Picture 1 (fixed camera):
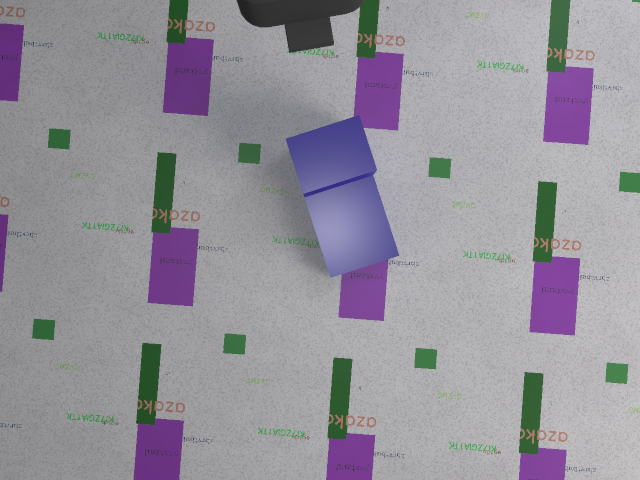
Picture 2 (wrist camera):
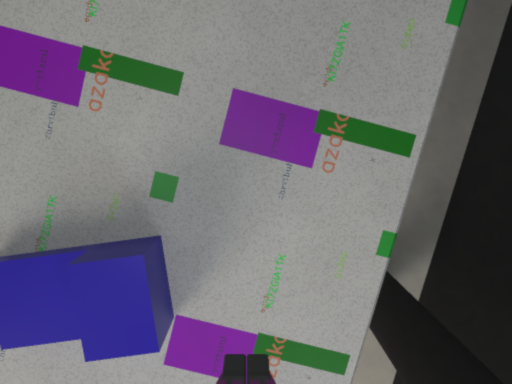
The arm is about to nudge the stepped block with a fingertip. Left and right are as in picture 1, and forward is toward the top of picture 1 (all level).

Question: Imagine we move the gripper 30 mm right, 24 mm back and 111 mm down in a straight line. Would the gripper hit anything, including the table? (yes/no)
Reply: no
